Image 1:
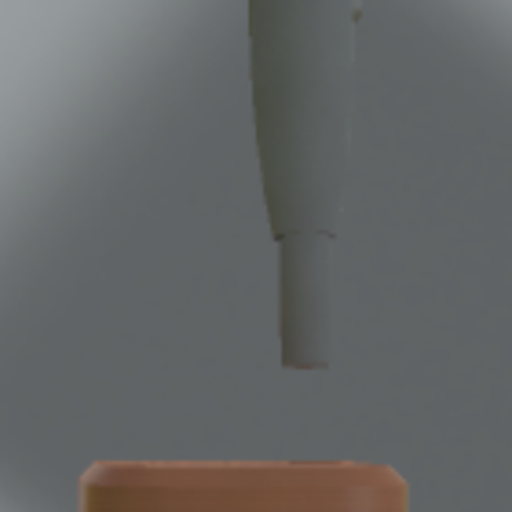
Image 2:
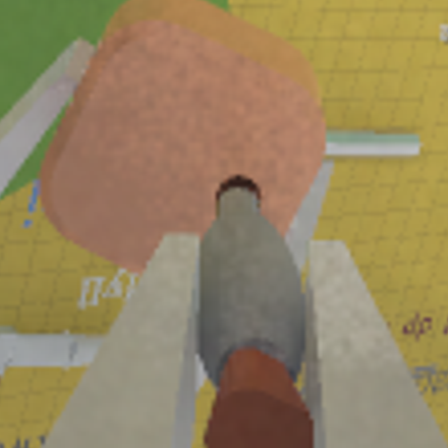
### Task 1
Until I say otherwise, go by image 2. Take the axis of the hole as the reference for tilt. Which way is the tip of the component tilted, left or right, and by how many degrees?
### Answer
Left, 2 degrees

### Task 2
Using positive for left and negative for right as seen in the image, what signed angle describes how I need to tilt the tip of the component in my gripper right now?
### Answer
-2°

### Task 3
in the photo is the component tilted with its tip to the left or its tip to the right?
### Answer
left

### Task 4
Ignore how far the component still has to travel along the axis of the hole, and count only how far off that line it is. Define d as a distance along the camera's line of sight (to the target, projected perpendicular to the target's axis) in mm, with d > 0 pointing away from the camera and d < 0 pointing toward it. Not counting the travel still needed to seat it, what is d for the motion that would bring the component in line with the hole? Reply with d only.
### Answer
1

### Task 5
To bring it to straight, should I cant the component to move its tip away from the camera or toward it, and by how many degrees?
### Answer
Tip toward the camera, 4°

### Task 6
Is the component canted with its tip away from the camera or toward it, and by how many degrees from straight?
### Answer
Tip away from the camera, 4°
